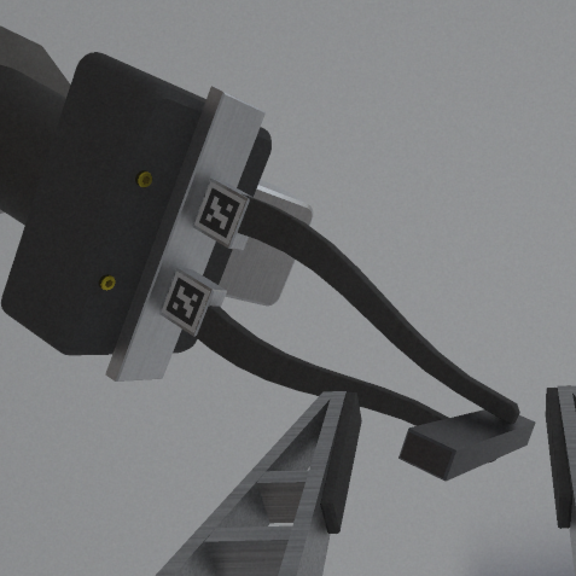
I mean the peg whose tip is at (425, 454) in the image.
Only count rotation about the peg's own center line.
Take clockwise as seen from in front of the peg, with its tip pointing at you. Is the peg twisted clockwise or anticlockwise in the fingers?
anticlockwise
